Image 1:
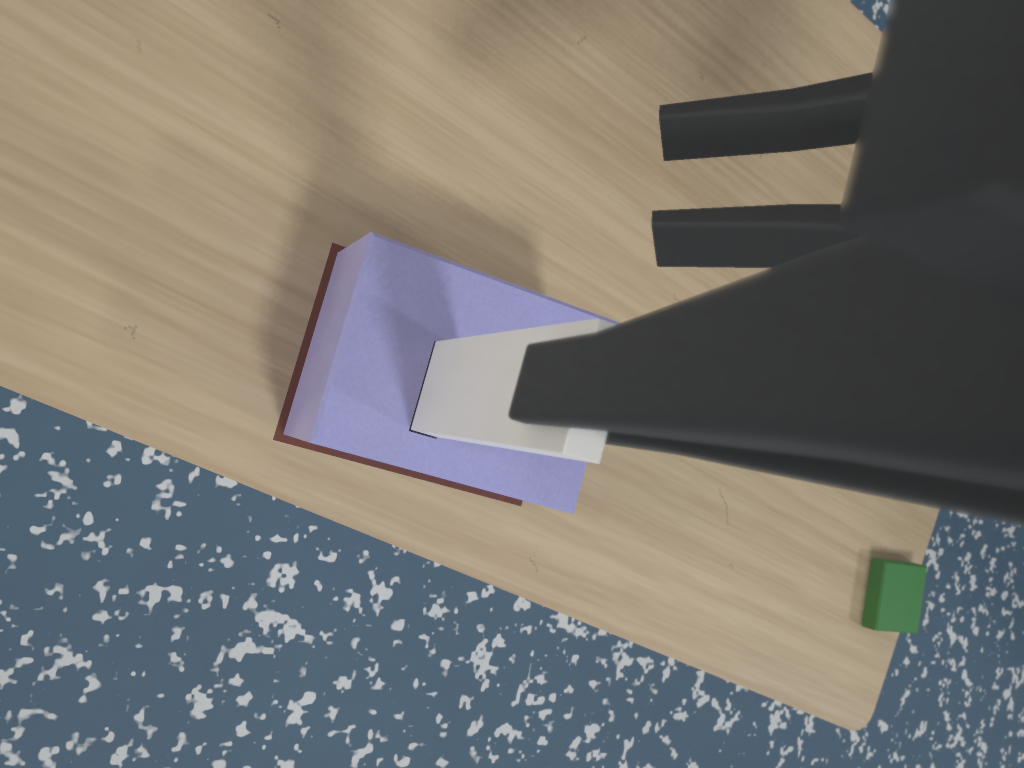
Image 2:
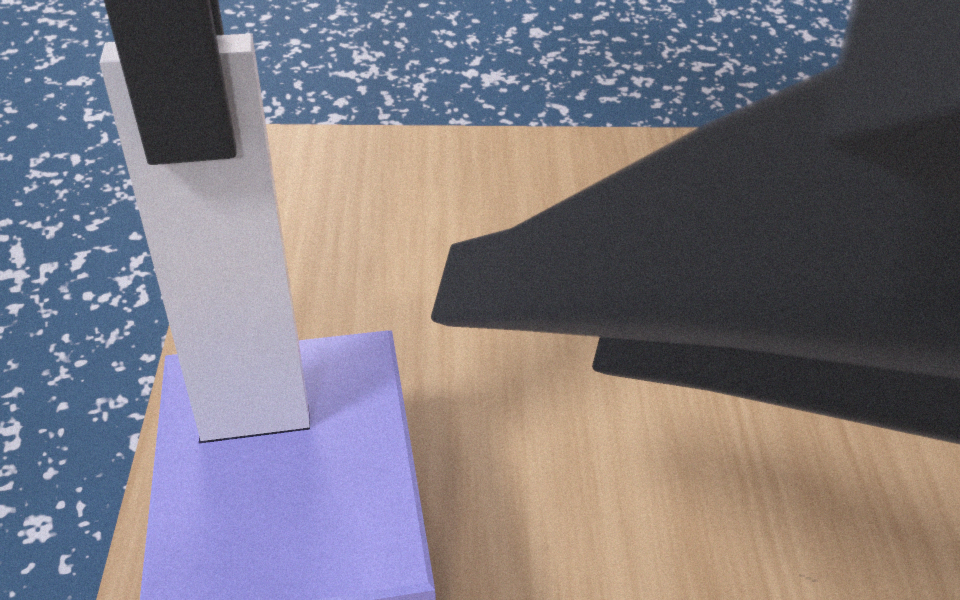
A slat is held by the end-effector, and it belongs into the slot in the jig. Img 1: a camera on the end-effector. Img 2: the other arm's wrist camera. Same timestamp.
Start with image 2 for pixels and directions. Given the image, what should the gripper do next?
It's lined up and straight, so push it straight in.
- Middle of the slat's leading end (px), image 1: (436, 389)
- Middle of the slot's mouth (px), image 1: (435, 390)
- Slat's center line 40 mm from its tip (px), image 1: (502, 390)
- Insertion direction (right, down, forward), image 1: [-0.38, 0.00, 0.92]
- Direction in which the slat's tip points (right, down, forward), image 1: [-0.38, 0.00, 0.92]
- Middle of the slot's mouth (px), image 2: (254, 423)
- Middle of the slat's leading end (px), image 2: (255, 422)
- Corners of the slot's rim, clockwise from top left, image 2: (200, 417), (308, 404), (310, 429), (198, 443)
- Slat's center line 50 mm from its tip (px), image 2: (211, 210)
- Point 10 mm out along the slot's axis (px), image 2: (247, 387)
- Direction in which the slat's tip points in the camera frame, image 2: [-0.02, 0.76, 0.65]
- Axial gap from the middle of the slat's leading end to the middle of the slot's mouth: 0.0002 m
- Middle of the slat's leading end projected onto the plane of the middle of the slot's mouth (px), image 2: (255, 423)
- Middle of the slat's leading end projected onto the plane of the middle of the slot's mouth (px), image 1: (435, 389)
